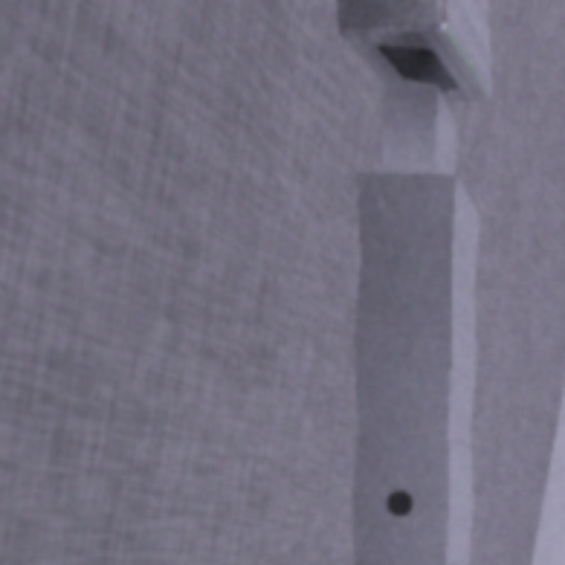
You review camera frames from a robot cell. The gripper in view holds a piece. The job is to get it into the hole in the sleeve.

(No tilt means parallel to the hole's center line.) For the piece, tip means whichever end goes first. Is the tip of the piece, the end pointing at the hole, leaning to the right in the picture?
Yes
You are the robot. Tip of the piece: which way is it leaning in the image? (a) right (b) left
a
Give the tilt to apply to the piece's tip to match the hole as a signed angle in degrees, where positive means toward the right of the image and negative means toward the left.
-4°
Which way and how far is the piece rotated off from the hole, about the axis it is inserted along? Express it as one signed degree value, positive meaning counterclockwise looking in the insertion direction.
-4°
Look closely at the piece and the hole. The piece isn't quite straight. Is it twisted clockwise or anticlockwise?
clockwise
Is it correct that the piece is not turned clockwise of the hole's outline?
No
